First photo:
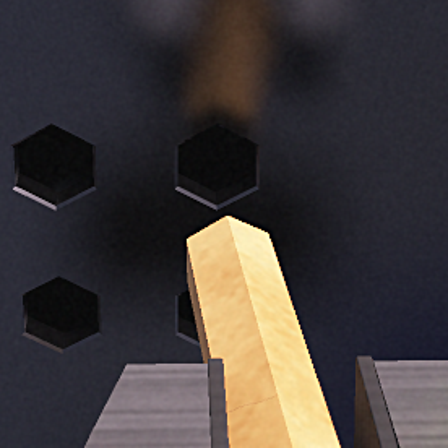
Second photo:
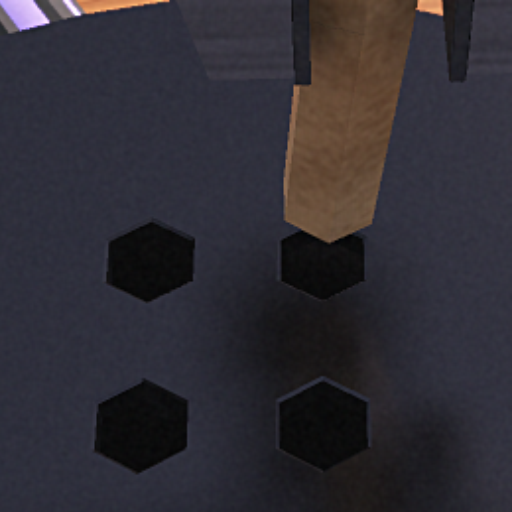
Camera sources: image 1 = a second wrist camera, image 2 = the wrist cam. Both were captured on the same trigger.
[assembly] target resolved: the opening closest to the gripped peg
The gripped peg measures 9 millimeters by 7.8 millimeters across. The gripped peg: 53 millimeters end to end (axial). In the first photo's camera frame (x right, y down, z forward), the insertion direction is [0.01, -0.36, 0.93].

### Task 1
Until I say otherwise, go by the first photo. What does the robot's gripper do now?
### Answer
Swing the gripped peg's tail end 6 degrees left, pivoting on its tip. Shift the gripped peg 2.7 mm to the near side. Then push it straight in.
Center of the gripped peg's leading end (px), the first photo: [226, 254]
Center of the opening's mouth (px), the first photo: [217, 167]
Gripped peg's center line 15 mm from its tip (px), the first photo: [253, 354]
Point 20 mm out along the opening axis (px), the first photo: [224, 278]
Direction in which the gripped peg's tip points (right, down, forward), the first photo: [-0.10, -0.35, 0.93]
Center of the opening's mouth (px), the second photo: [322, 258]
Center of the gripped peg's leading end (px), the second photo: [327, 204]
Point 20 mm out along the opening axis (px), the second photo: [319, 120]
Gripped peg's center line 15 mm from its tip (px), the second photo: [345, 87]
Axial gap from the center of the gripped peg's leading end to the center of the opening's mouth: 12.1 mm
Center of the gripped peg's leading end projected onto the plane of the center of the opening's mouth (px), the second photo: [328, 281]
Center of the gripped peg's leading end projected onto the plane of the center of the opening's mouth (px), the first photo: [222, 190]
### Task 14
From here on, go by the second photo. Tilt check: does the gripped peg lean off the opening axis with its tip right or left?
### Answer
Left
